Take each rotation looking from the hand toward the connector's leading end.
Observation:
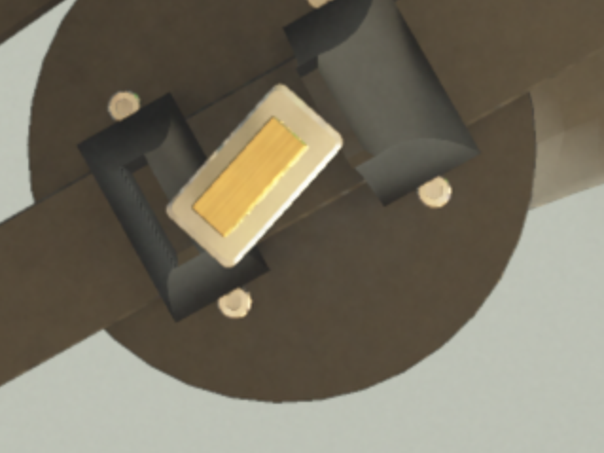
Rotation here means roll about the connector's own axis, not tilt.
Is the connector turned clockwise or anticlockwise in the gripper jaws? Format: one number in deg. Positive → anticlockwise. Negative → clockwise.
-19
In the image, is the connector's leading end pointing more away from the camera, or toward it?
toward
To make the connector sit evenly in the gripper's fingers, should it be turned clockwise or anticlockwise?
anticlockwise
